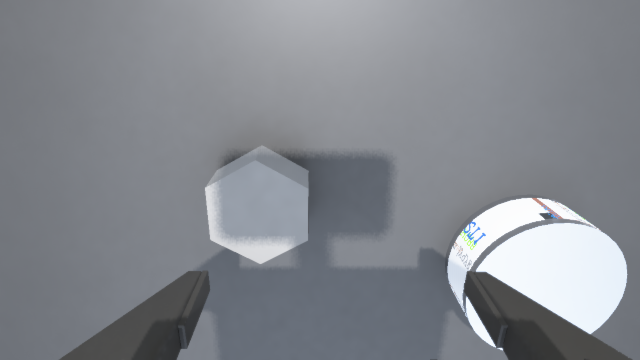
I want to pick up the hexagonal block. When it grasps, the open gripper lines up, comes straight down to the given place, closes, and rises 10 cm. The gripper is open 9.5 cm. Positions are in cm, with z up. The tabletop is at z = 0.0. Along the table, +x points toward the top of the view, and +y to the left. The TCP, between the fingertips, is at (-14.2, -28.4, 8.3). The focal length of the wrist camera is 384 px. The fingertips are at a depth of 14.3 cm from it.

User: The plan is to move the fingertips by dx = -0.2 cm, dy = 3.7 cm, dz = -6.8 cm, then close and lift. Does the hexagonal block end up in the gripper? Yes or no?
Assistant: Yes
